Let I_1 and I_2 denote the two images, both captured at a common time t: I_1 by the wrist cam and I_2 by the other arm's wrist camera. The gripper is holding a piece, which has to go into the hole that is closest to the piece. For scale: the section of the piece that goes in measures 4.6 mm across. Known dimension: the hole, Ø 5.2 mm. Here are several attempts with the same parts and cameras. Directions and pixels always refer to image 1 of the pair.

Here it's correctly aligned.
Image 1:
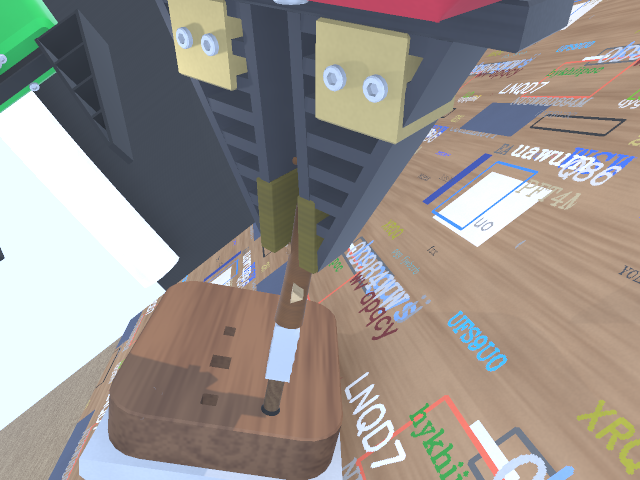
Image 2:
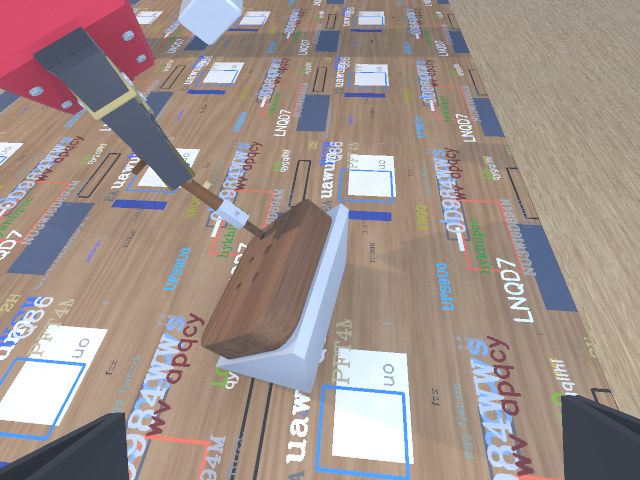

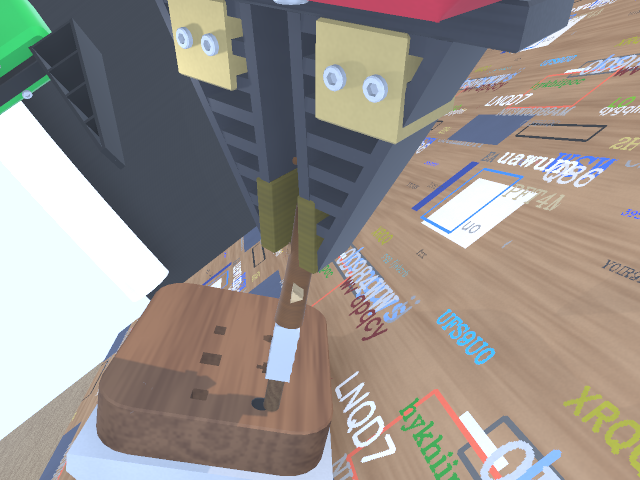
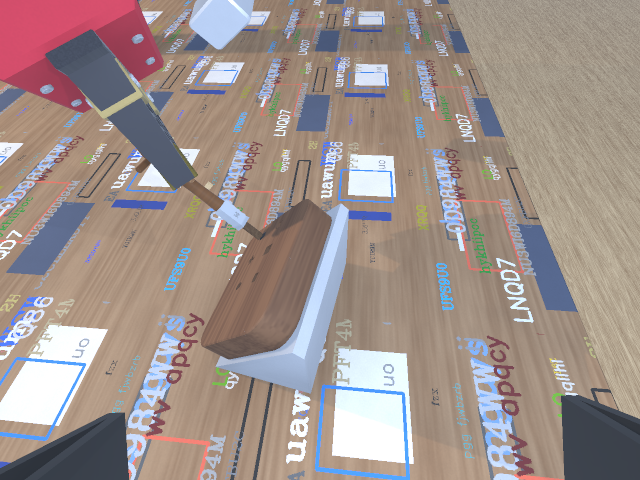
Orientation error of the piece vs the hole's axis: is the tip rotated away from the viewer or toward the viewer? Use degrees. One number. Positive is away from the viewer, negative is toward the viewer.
+2
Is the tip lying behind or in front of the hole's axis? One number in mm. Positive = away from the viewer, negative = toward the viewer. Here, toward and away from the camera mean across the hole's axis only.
-0.4
